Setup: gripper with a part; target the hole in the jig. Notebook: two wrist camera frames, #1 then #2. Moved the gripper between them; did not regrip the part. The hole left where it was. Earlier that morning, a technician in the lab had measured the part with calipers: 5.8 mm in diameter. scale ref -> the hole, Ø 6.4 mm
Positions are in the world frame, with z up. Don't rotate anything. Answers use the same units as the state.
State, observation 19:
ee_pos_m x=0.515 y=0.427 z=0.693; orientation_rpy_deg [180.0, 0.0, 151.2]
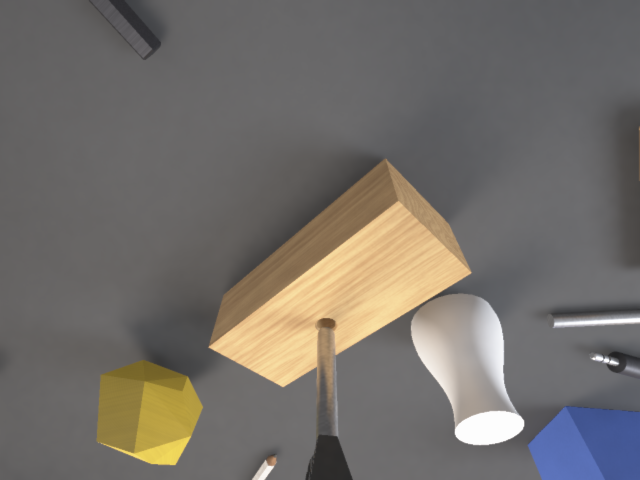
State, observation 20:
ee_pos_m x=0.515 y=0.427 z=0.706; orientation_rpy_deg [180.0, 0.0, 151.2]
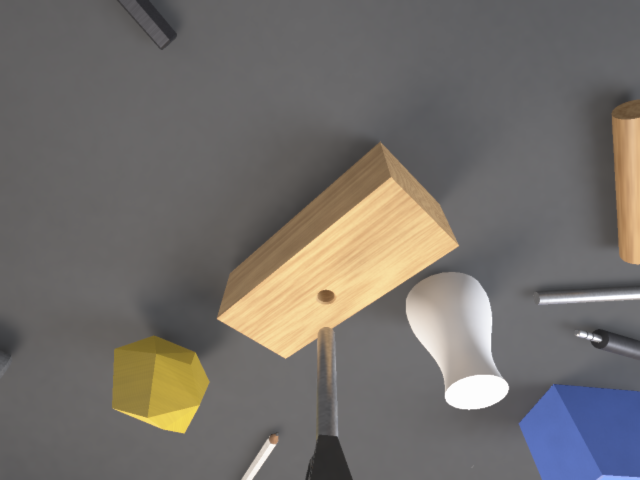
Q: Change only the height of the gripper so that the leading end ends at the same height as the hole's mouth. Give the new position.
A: x=0.515 y=0.427 z=0.692
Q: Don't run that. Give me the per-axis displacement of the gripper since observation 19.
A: x=0.000 y=0.000 z=0.013
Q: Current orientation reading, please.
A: [180.0, 0.0, 151.2]
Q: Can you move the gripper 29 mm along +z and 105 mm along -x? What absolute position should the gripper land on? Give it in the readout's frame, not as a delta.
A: x=0.410 y=0.427 z=0.735
